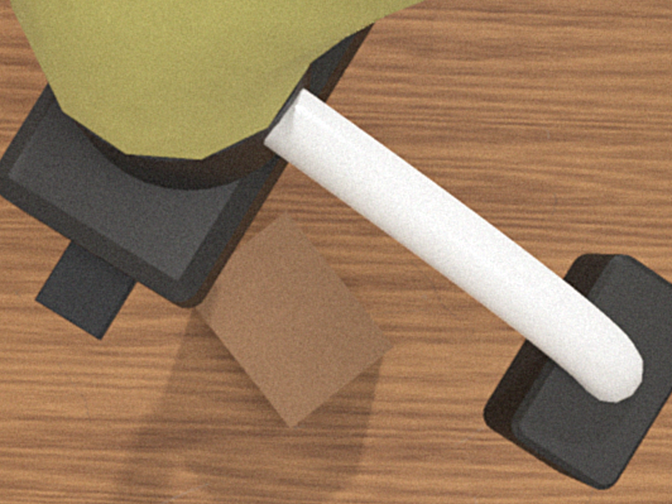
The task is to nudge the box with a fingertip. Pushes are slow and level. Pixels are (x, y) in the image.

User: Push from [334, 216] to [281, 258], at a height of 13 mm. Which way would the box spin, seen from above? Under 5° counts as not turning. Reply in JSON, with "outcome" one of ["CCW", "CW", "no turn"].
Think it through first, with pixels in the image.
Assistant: In the image, it goes mostly left.
The center of mass is at [289, 323].
The push's line passes above the center of mass.
Pushing left, above the center of mass, turns it counterclockwise.
Answer: {"outcome": "CCW"}
